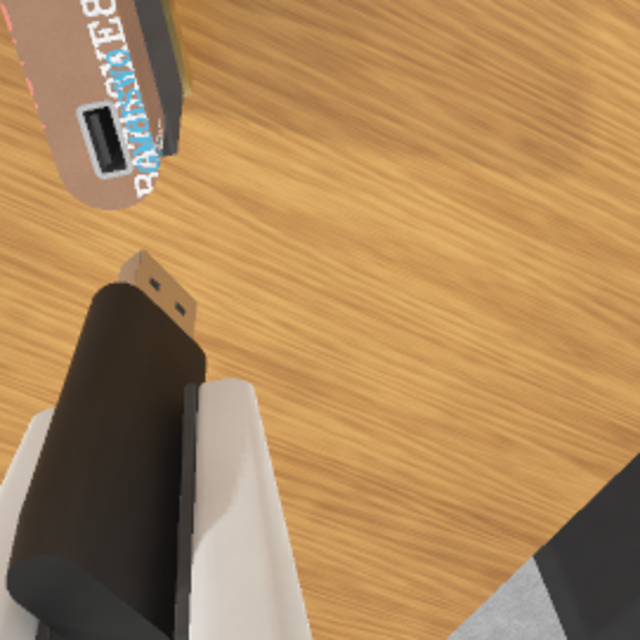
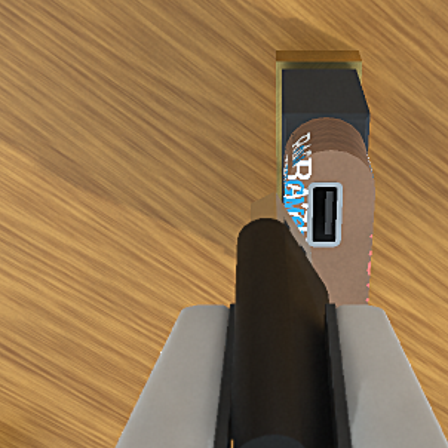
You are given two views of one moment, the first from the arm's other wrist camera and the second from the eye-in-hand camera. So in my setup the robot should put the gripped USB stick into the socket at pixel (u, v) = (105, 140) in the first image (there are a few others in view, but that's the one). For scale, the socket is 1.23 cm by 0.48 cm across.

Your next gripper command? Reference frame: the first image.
Swing the gripped USB stick's rear end 3° to the right and 2° further from the camera, pivoting on its tip. Turn it 29° clockwise, as seen from its rear end. Shift the gripped USB stick 12.9 mm to the left and 7.4 mm nearer to the camera. Then push it straight in.

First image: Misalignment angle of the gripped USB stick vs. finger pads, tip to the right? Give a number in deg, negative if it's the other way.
2

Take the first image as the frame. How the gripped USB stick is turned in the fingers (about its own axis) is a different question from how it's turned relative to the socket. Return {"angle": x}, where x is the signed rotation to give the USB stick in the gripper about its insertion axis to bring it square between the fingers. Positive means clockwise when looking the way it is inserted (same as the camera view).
{"angle": 29}
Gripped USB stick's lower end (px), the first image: x=160, y=283
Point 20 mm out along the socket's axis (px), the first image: x=88, y=196
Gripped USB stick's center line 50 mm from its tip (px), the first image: x=98, y=592
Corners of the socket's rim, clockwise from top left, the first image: x=82, y=111, x=109, y=105, x=127, y=168, x=101, y=173
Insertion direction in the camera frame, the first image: [0.00, -0.45, 0.89]
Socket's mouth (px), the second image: x=324, y=215
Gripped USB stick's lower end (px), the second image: x=281, y=225
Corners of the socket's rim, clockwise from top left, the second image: x=313, y=187, x=337, y=187, x=335, y=242, x=312, y=242
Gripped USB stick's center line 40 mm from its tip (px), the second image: x=291, y=403
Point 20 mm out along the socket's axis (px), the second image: x=330, y=265
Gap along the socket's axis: 28.3 mm
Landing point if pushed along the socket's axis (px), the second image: x=281, y=158
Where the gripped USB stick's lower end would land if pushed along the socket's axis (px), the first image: x=170, y=191
